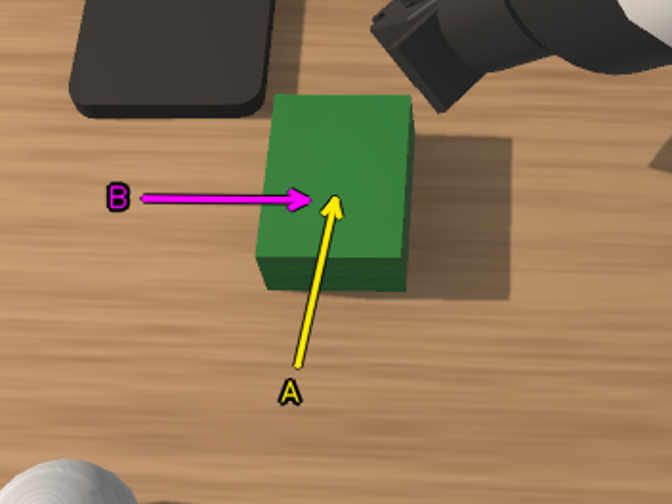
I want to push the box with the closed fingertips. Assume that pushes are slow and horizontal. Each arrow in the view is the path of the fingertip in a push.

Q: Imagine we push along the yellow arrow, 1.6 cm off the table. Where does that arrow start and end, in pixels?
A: From (297, 365) to (335, 199)

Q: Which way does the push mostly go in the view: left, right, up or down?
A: up

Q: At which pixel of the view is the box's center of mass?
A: (339, 191)

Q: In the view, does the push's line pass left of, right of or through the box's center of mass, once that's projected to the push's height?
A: Through it

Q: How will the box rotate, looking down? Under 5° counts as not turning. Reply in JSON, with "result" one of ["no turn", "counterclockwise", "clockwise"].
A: {"result": "no turn"}
